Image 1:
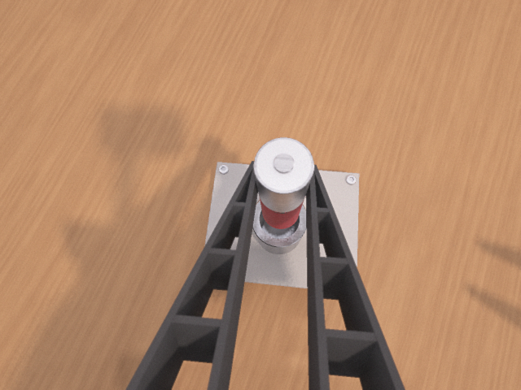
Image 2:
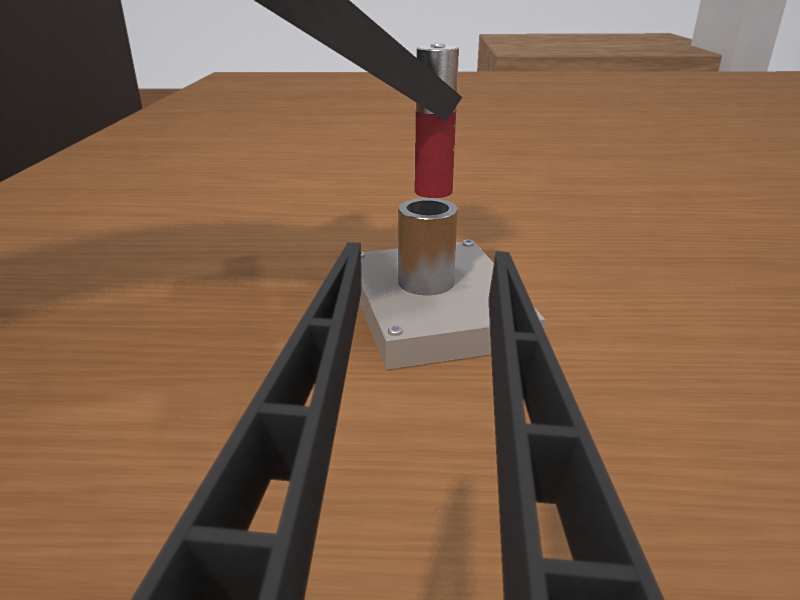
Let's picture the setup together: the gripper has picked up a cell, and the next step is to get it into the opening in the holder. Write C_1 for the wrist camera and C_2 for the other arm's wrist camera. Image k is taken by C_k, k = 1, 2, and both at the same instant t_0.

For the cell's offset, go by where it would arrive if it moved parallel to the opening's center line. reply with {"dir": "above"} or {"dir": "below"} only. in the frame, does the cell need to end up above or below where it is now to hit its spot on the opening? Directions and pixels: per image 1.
{"dir": "below"}
